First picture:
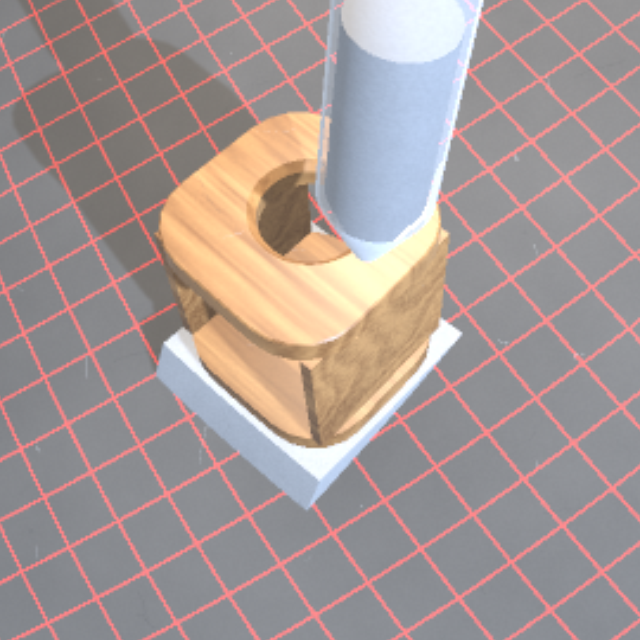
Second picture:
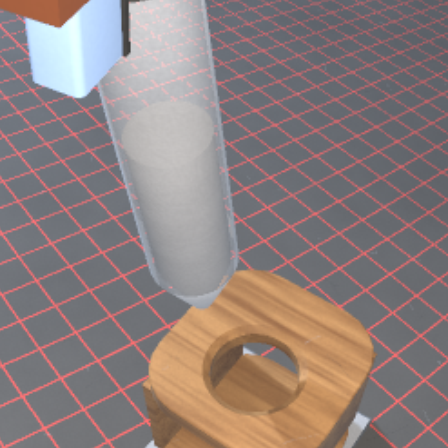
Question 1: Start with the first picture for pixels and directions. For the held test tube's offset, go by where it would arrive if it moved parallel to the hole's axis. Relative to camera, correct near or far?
Far

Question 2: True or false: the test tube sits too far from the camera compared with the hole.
False

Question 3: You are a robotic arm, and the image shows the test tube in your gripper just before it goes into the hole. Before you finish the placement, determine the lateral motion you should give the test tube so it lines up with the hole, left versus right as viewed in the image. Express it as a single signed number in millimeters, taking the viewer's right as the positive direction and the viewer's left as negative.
-11.0 mm

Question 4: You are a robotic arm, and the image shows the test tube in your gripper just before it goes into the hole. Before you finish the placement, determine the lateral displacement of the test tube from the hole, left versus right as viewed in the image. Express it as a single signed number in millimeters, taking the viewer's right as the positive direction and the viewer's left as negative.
+11.0 mm

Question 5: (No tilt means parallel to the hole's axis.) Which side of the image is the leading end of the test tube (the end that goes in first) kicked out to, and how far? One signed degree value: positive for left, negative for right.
5°

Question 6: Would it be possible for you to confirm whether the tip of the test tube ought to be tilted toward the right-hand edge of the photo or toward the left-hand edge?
It ought to be tilted toward the right-hand edge.
